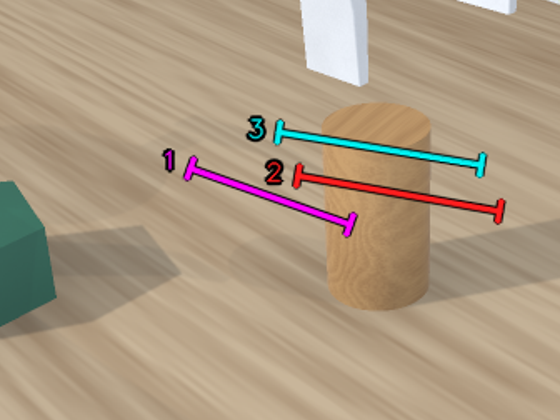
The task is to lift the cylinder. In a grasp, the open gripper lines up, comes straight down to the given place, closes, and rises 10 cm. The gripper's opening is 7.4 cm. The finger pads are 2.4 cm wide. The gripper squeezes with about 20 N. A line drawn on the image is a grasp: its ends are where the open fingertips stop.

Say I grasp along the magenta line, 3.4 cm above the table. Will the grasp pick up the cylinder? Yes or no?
No
